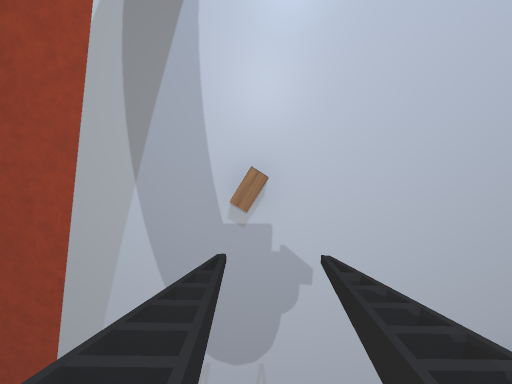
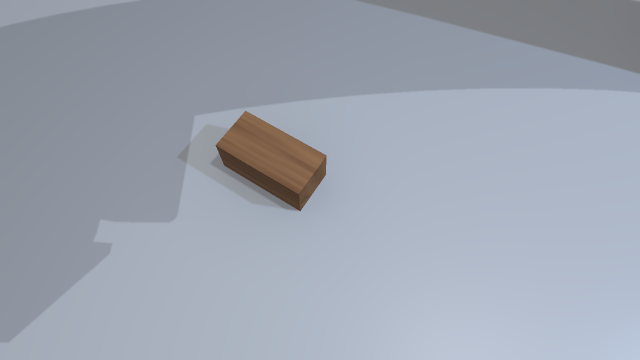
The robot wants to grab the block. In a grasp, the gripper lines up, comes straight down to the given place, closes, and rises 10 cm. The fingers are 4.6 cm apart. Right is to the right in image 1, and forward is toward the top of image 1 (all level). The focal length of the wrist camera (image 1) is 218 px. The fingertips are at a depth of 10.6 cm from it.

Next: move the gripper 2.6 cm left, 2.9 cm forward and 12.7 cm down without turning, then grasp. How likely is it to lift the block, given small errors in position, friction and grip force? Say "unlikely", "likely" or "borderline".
unlikely

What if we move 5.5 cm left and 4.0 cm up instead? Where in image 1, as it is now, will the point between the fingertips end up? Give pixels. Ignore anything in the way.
(102, 321)
